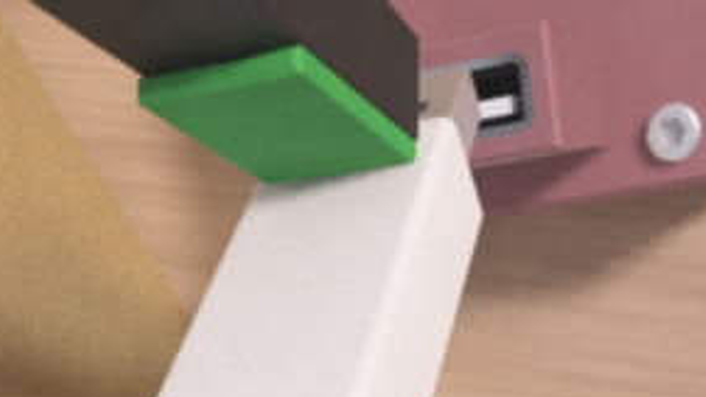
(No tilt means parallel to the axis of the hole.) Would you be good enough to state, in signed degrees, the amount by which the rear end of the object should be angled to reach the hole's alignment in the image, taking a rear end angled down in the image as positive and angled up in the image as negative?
-29°
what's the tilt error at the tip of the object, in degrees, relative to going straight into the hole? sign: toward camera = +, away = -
-9°
